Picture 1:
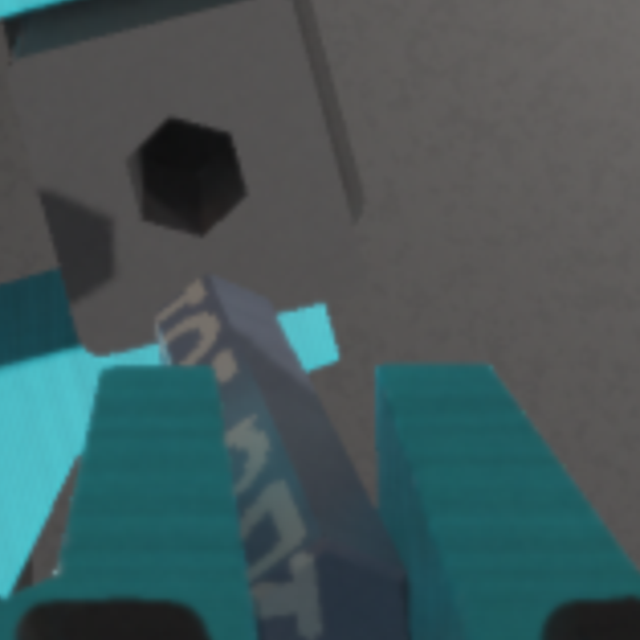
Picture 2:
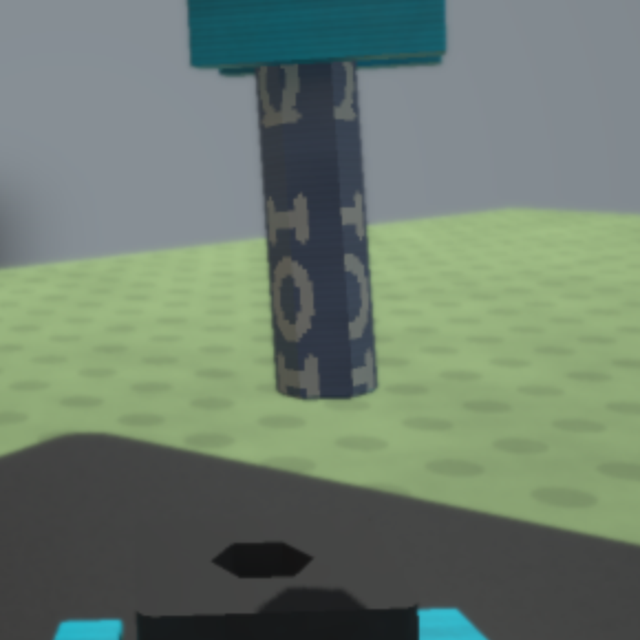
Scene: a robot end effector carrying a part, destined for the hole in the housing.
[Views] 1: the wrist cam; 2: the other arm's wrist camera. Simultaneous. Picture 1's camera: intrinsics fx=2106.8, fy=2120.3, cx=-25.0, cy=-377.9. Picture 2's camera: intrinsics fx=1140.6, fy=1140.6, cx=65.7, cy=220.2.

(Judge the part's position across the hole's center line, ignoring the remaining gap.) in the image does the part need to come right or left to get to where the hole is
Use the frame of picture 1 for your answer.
left
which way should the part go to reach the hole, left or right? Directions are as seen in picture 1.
left
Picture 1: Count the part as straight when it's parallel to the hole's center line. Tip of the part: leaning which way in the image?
Left
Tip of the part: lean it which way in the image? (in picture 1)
Right
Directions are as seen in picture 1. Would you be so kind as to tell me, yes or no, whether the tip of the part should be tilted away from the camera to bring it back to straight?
No
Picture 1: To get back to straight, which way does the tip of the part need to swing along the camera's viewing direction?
Toward the camera
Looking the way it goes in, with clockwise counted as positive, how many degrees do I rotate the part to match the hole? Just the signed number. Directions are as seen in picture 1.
-9.2
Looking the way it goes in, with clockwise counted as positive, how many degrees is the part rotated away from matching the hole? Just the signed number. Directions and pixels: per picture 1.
+9.2
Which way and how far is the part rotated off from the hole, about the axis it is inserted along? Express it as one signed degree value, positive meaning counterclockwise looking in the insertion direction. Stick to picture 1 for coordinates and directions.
-9.2°
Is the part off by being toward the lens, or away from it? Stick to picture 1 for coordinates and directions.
Away from the lens, 5.8 mm.
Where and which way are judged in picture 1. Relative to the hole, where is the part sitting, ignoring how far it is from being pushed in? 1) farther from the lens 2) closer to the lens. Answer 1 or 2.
1
